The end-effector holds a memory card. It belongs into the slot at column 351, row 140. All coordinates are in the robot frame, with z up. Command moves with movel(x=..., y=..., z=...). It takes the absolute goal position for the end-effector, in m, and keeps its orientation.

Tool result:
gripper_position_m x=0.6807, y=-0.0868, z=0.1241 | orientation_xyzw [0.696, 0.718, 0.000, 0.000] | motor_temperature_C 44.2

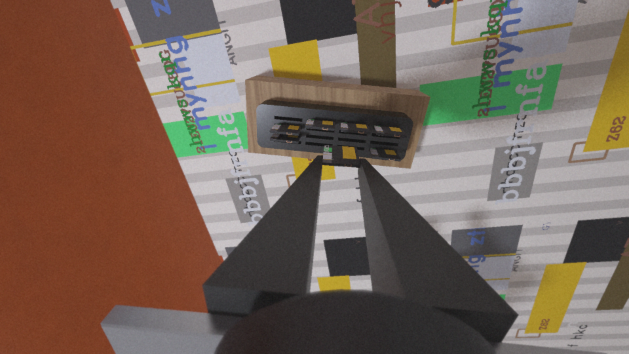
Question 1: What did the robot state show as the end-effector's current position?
x=0.6807, y=-0.0868, z=0.1241

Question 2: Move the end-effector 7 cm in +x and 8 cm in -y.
movel(x=0.7507, y=-0.1668, z=0.1241)
